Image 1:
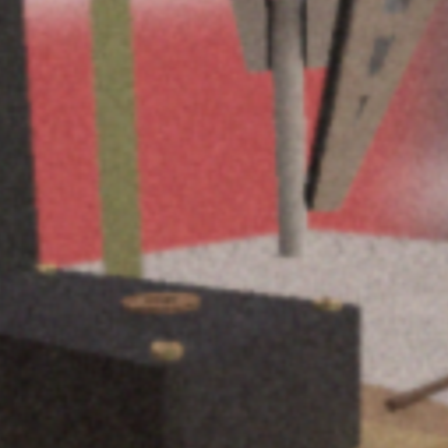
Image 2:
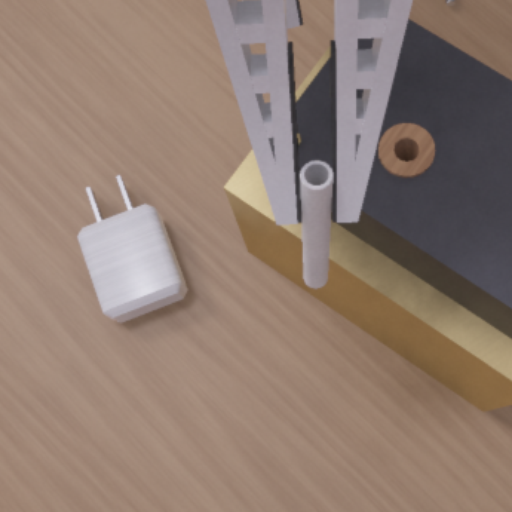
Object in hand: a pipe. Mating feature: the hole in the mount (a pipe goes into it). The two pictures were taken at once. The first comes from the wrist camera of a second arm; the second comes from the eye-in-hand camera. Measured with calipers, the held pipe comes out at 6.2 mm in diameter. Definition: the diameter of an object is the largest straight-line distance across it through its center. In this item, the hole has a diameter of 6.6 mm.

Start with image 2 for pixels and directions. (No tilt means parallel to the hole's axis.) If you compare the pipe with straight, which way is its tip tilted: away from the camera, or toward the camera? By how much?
Toward the camera, 7 degrees
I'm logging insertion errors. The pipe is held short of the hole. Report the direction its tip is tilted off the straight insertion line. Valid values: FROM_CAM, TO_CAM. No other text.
TO_CAM
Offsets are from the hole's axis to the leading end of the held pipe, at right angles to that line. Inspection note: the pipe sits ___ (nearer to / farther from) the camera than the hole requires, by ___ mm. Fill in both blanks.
Nearer to, 39 mm
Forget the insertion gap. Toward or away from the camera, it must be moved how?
Away from the camera
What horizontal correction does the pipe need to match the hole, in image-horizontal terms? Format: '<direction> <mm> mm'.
right 18 mm
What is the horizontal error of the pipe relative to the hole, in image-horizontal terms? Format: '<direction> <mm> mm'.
left 18 mm
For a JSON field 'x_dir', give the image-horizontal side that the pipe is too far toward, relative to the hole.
left
